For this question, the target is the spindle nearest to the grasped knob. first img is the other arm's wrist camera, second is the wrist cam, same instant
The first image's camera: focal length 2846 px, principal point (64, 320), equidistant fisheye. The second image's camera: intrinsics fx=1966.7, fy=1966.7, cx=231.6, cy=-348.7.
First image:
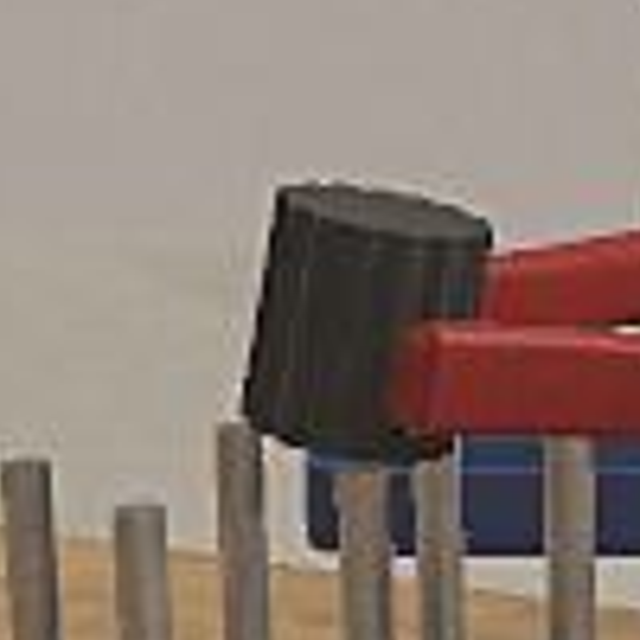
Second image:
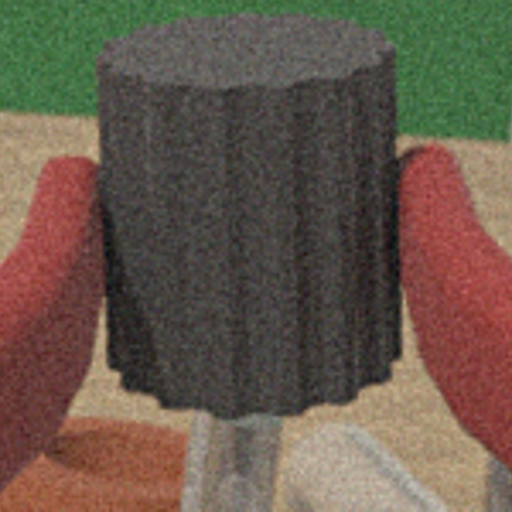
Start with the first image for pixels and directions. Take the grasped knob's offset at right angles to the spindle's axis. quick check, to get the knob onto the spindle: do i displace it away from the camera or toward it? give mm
away from the camera, 1 mm
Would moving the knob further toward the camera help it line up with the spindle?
No
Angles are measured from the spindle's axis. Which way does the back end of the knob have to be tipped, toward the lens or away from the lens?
Away from the lens
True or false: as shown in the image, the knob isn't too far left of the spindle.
False
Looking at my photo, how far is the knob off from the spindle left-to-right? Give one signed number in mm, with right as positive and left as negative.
-2 mm
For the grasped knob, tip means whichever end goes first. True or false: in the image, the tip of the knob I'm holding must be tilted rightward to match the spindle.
True
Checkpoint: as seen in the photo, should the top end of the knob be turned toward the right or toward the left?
left
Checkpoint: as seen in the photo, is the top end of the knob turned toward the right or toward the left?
right
